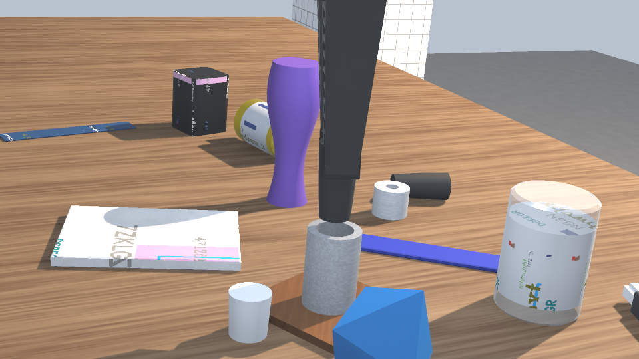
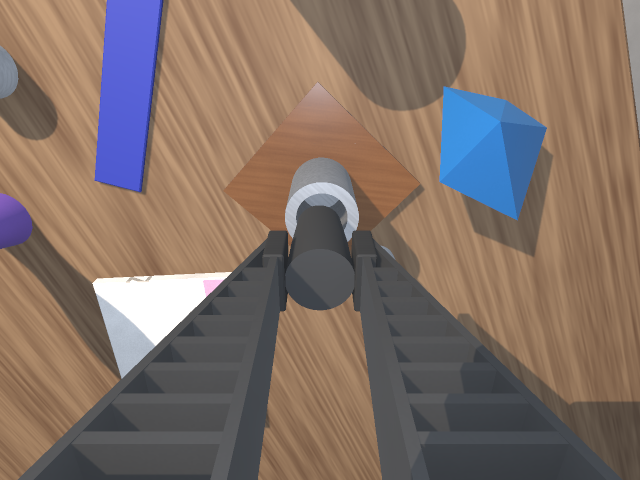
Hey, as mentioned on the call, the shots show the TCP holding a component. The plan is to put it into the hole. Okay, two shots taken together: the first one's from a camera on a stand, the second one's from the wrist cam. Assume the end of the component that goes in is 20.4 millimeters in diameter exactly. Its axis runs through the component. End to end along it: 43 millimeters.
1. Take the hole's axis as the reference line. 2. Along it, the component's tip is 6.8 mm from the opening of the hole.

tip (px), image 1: (334, 216)
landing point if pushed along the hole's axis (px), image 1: (333, 228)
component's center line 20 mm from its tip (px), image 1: (337, 182)
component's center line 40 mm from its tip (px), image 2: (320, 275)
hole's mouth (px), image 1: (335, 229)
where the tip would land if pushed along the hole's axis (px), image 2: (319, 219)
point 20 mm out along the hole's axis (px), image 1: (338, 195)
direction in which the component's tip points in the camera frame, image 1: [-0.06, 0.94, 0.34]
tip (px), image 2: (319, 225)
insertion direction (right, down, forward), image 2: [0.00, -0.40, 0.92]
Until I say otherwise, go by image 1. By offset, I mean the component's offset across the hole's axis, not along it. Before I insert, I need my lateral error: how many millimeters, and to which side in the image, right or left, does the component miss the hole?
0.8 mm, left
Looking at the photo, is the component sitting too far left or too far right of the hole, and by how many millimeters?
Too far left, 0.8 mm
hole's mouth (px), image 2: (321, 218)
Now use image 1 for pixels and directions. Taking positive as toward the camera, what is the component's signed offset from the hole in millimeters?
-1.0 mm
